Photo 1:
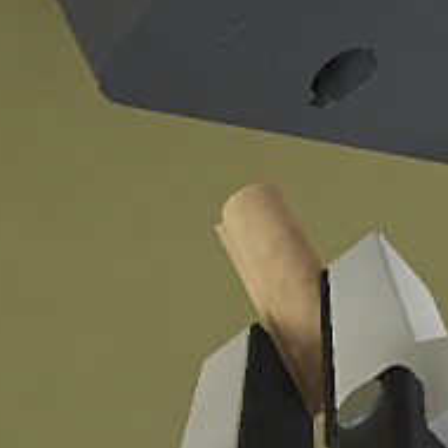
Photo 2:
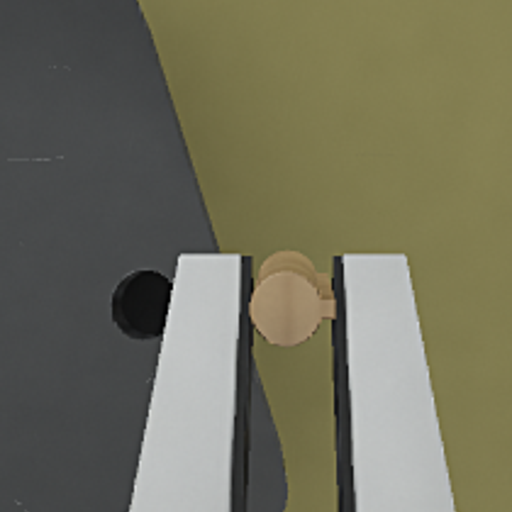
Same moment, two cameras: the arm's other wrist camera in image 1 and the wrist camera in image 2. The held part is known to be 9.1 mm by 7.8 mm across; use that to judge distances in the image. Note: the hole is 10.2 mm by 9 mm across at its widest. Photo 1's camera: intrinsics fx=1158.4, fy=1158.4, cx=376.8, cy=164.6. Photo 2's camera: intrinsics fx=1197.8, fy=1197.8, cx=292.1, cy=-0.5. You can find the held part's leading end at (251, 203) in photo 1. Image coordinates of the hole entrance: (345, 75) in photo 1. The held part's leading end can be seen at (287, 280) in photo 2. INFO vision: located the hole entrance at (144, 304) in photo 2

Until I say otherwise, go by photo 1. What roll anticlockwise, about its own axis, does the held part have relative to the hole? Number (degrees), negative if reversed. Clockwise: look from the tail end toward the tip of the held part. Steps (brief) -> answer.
Across its tip, its midline runs from (222, 225) to (279, 181)
Matched to the hole, that would run from (230, 228) to (272, 178)
So it's rolled about 18° clockwise
Answer: -18
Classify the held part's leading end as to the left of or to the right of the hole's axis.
left
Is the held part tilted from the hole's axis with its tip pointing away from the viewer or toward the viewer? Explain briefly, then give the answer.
If it were straight, the held part would be seen about 61° from end-on
It's seen about 55° from end-on
Its tail end leans 61 - 55 = 6° toward the viewer, so its tip points away from the viewer
Answer: away
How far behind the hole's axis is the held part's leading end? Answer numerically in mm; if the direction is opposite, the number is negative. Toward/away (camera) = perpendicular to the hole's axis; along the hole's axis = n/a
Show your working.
Tip at (251, 203), hole at (345, 75)
Gap along the axis ≈ 4.6 mm
Pushed straight in, it lands at (235, 175)
Its miss has a component of 31.0 px away from the viewer
Scale that way ≈ 4.31 px/mm
Offset = 31.0 / 4.31 = 7.2 mm
Answer: 7.2
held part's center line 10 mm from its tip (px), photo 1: (283, 264)
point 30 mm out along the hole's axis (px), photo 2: (120, 311)
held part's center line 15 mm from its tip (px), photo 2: (287, 294)
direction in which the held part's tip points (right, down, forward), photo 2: [0.00, 0.13, 0.99]
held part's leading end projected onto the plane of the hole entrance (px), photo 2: (286, 280)
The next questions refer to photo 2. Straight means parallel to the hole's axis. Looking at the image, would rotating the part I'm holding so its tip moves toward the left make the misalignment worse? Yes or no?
No
